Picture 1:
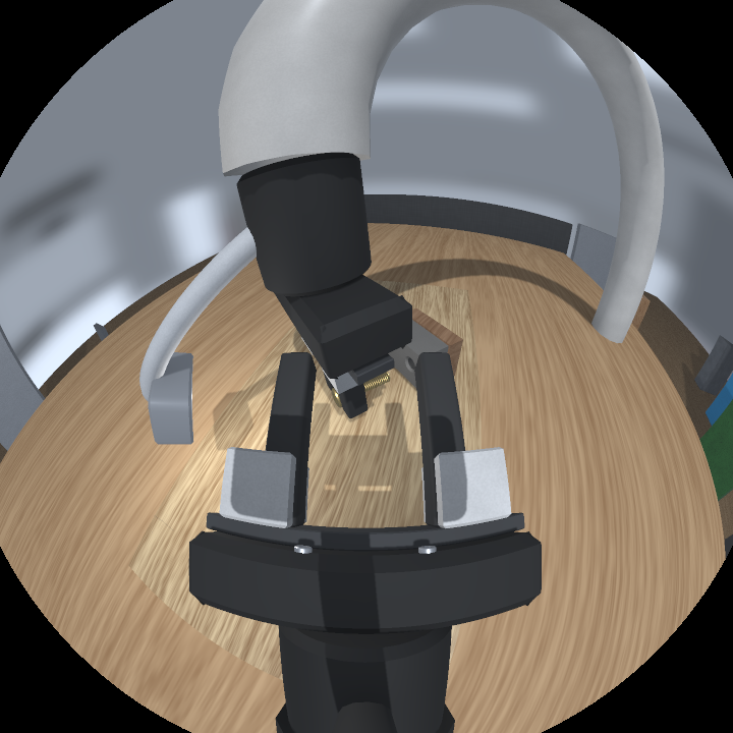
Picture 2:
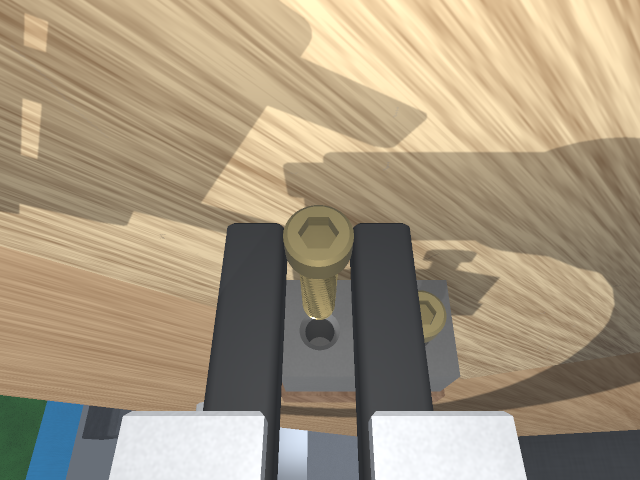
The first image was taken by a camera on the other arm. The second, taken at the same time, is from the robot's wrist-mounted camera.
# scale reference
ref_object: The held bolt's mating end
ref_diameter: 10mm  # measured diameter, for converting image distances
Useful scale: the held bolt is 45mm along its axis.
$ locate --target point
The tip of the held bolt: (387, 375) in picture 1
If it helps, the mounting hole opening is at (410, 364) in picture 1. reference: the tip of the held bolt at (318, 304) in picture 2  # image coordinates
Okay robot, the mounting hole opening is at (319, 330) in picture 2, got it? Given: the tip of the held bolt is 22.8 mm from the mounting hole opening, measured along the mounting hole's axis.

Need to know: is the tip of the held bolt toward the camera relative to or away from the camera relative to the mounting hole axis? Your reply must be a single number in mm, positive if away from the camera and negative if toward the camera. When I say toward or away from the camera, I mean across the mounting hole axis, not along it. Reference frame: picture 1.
0.5
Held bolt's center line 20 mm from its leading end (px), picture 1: (365, 385)
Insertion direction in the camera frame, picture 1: [0.87, -0.35, 0.35]
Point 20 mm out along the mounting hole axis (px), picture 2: (319, 310)
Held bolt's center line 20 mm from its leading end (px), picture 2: (318, 278)
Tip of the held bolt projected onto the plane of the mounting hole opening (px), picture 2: (319, 327)
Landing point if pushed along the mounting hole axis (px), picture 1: (410, 365)
